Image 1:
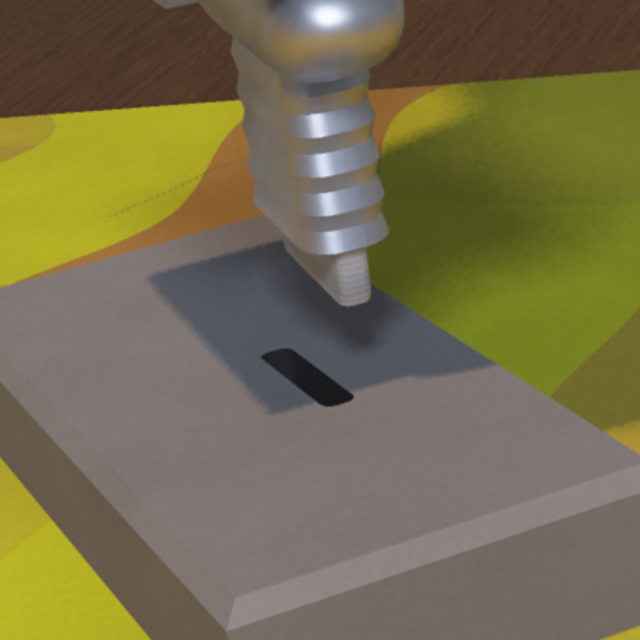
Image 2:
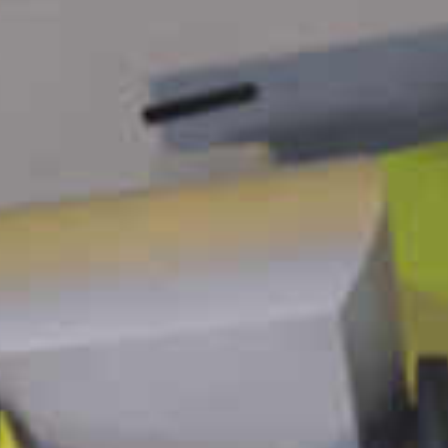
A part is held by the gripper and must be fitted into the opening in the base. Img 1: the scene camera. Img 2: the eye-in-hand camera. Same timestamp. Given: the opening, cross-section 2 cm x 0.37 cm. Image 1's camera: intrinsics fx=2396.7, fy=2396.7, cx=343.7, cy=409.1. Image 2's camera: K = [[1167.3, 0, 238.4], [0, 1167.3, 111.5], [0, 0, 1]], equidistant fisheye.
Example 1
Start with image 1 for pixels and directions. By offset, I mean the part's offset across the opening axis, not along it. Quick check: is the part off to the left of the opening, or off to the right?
It's off to the right.

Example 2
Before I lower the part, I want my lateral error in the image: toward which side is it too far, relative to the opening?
The right.

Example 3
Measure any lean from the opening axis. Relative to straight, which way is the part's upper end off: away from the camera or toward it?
Its upper end is off toward the camera.

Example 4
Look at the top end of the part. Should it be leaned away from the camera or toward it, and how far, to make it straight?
Away from the camera, 5 degrees

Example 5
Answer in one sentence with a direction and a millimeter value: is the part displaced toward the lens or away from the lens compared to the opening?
It is displaced 1.4 mm away from the lens.

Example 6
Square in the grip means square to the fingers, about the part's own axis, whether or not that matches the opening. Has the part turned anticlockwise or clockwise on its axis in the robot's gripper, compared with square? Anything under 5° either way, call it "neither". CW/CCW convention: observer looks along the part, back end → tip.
anticlockwise

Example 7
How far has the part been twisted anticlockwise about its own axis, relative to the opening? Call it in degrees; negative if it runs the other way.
-3

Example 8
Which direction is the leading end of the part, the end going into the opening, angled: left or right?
left

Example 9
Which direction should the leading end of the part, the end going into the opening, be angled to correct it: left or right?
right

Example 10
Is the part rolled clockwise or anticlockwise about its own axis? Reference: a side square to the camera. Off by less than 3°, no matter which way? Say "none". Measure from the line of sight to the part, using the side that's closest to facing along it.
anticlockwise
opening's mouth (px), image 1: (306, 376)
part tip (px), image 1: (327, 273)
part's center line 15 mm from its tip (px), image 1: (309, 140)
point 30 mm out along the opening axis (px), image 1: (258, 107)
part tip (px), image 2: (210, 157)
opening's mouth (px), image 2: (200, 104)
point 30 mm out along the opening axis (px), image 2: (211, 197)
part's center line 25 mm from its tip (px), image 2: (206, 247)
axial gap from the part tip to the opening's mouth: 10.6 mm
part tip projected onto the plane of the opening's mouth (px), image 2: (206, 126)
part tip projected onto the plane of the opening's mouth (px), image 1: (342, 365)

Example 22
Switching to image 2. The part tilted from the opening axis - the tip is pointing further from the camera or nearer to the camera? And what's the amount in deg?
1° nearer
